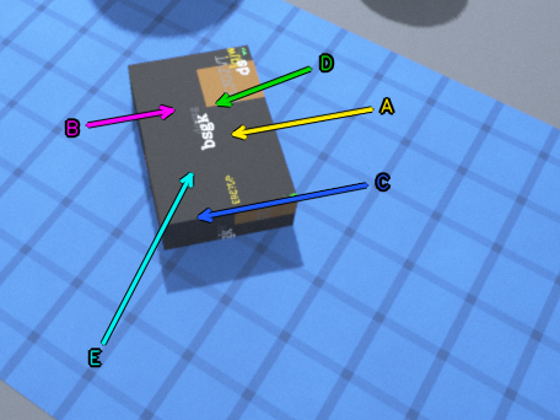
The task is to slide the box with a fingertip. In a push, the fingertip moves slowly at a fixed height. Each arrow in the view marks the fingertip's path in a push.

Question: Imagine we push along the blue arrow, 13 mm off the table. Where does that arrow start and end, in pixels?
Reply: From (365, 185) to (200, 217)

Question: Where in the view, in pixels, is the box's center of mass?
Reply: (207, 142)

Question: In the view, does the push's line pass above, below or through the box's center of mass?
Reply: Below it

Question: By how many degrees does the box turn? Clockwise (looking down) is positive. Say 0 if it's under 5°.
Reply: 47
